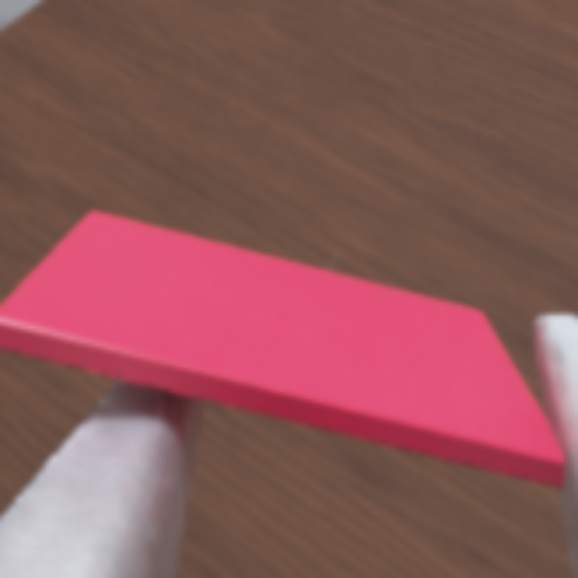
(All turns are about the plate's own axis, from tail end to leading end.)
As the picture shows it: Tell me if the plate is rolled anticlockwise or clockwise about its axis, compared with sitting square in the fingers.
Clockwise
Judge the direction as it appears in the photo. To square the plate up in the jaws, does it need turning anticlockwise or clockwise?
Anticlockwise
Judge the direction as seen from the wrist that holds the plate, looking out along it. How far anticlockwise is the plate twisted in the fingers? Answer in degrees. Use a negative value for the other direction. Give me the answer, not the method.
-15
